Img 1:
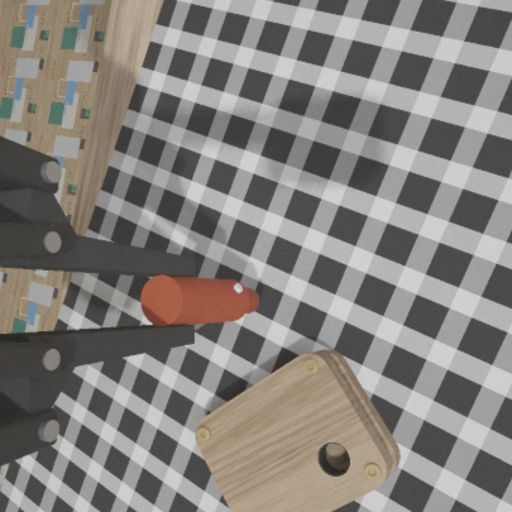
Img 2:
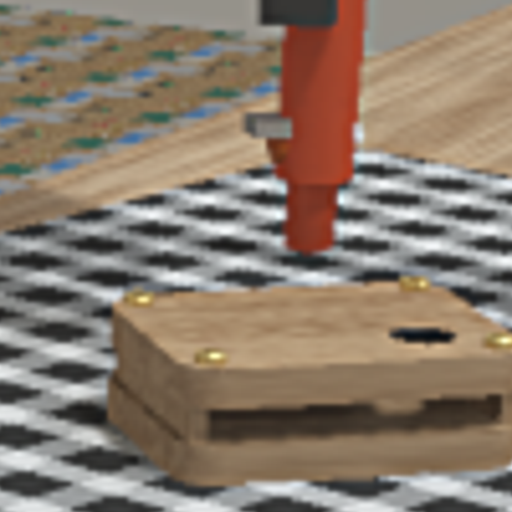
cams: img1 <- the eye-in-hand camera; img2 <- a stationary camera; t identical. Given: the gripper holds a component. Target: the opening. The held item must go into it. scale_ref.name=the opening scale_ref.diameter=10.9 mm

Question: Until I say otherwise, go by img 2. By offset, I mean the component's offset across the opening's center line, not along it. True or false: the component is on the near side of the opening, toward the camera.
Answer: False
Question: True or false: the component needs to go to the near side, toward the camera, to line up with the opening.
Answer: True
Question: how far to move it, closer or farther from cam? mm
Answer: closer, 60.9 mm
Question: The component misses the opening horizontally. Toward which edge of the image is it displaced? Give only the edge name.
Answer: left
